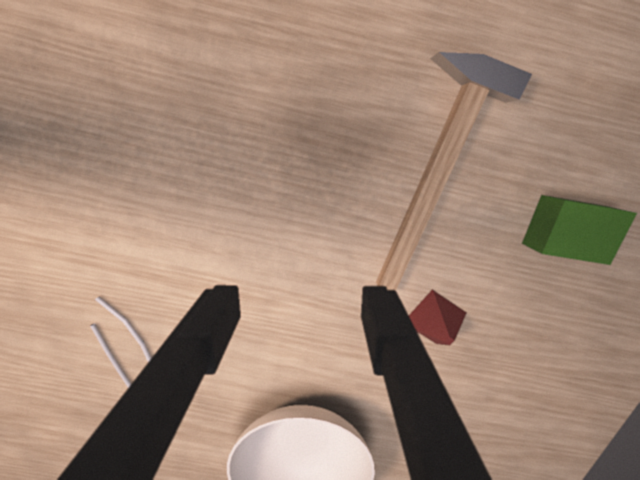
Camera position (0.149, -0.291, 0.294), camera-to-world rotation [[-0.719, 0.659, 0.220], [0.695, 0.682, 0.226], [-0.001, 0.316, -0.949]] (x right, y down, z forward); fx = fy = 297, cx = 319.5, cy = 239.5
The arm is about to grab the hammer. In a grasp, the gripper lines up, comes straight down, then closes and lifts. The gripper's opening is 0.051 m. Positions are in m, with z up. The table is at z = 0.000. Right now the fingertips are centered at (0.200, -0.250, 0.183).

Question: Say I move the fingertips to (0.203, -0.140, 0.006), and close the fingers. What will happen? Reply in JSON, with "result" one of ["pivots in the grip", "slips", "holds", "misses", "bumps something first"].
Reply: {"result": "pivots in the grip"}

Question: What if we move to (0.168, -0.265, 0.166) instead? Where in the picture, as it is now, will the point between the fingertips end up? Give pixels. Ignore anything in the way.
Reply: (330, 215)

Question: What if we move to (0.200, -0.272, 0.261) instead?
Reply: (169, 469)
